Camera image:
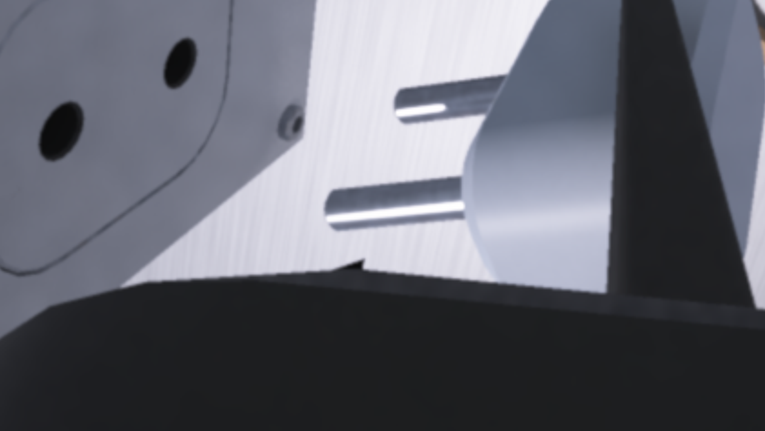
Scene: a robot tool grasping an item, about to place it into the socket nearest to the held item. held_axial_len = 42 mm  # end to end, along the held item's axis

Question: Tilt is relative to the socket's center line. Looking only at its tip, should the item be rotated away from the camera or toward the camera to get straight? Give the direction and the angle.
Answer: Toward the camera, 14°
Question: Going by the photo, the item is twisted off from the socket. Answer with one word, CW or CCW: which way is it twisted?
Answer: CCW
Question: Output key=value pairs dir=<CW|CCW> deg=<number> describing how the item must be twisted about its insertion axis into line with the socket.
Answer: dir=CW deg=11
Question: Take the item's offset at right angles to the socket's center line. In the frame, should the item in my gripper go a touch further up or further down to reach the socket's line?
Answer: down
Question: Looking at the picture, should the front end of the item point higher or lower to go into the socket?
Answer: higher
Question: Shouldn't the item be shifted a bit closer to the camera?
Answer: Yes
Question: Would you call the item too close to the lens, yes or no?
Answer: No
